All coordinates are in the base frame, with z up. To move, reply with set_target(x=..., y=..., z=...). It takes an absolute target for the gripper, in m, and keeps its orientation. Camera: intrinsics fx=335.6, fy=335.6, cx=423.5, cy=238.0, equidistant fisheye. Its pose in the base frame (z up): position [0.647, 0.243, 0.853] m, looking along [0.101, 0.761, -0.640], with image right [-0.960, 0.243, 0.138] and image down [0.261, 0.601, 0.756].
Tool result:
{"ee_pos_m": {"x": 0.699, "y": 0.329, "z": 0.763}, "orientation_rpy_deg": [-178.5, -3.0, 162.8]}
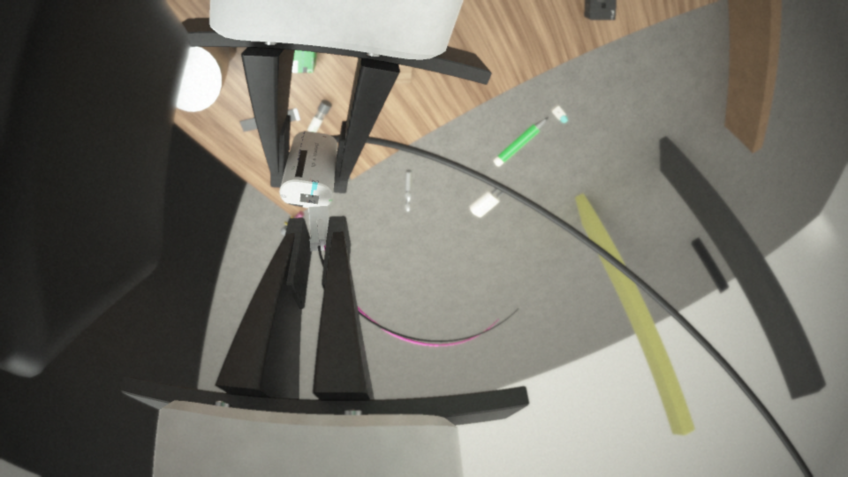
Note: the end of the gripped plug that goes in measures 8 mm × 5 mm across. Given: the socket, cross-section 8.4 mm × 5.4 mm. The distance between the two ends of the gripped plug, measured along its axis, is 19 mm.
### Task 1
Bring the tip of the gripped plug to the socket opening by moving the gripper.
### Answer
set_target(x=0.702, y=0.326, z=0.758)

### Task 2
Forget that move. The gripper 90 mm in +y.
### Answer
set_target(x=0.699, y=0.419, z=0.763)
